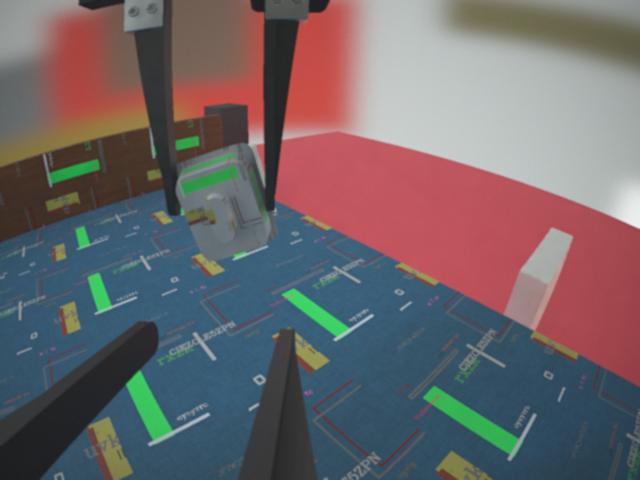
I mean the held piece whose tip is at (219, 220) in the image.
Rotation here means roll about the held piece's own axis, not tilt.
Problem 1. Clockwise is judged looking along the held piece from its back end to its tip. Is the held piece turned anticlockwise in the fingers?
No
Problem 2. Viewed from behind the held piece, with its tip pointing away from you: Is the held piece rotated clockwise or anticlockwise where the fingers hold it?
Clockwise
